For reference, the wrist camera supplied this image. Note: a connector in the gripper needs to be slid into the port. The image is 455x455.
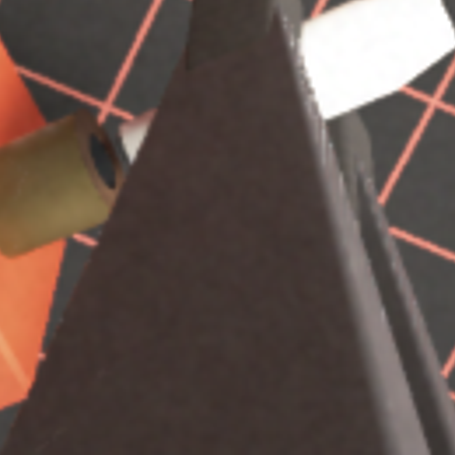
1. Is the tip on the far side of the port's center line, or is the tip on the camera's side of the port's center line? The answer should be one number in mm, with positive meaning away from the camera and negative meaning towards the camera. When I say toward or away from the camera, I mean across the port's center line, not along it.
+3
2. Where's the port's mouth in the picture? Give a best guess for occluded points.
[102, 162]
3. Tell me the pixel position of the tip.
[126, 151]
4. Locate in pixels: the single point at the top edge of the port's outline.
[90, 134]
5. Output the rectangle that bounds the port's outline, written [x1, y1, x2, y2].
[88, 134, 115, 190]
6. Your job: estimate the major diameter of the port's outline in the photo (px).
61 px
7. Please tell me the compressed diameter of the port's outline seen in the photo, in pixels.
17 px
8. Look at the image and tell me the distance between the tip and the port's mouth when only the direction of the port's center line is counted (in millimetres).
2 mm
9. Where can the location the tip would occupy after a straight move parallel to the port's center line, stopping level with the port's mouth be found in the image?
[108, 159]
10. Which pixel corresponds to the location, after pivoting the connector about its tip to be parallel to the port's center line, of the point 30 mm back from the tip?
[402, 32]
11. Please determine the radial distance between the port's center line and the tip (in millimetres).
3 mm
